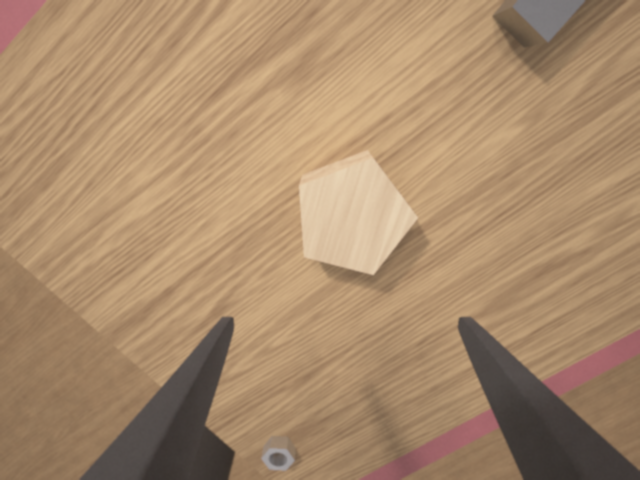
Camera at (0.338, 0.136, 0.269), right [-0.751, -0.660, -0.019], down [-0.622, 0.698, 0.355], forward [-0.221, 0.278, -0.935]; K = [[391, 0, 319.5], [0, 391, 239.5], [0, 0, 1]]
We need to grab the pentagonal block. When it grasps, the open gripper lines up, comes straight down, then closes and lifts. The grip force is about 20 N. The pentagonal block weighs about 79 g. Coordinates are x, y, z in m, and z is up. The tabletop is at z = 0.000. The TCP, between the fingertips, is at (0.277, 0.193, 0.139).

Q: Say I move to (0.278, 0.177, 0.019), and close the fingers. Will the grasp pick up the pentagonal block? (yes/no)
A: yes

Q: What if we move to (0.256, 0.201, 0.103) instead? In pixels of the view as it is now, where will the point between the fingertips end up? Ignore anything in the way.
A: (364, 317)

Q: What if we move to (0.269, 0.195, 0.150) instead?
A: (361, 356)
